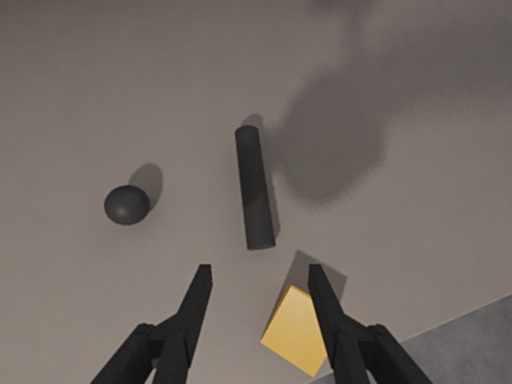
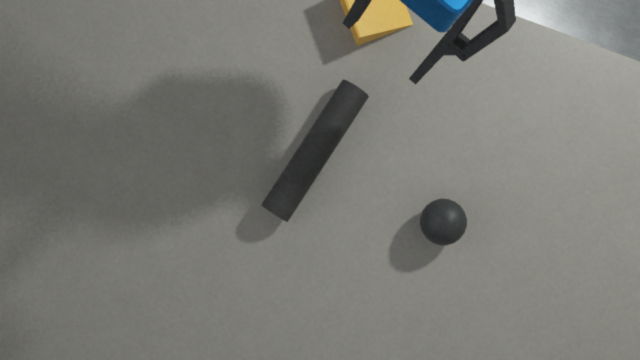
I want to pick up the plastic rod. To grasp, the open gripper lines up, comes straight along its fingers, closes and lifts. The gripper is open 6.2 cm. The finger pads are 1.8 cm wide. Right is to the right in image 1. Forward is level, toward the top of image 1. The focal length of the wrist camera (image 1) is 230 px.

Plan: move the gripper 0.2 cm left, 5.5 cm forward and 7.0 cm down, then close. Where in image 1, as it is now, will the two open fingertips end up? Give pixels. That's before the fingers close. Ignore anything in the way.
(227, 218) and (288, 218)

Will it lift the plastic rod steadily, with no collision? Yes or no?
Yes
